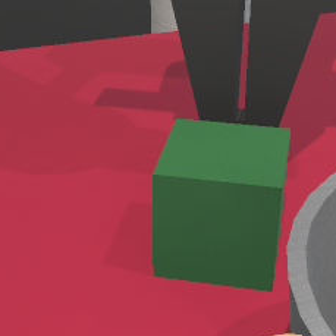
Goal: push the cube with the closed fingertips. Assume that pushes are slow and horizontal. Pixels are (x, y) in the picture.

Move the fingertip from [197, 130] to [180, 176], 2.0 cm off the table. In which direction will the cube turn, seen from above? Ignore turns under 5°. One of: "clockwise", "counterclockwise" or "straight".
counterclockwise
